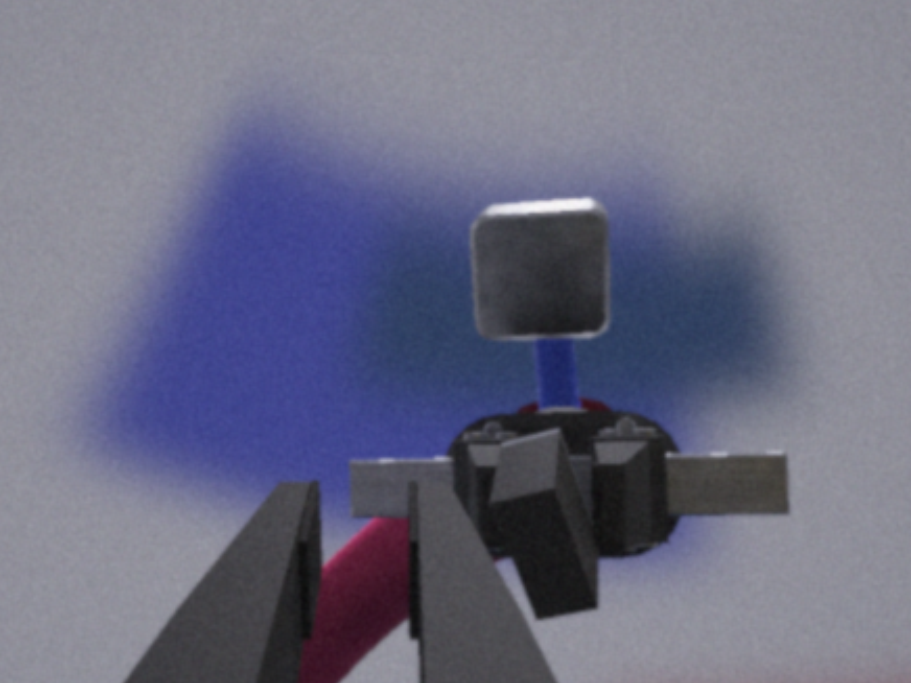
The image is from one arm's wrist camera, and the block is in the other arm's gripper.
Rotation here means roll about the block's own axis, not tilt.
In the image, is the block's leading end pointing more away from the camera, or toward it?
Toward
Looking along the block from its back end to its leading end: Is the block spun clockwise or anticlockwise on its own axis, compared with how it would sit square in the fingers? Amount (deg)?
Clockwise, 16 degrees
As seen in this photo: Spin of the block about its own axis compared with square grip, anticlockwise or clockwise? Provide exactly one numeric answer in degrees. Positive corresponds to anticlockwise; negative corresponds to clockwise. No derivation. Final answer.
16
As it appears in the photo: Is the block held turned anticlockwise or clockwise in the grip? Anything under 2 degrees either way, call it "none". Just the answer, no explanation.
Anticlockwise
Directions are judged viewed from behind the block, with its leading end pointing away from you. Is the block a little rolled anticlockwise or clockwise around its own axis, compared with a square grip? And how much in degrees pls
Clockwise, 16 degrees
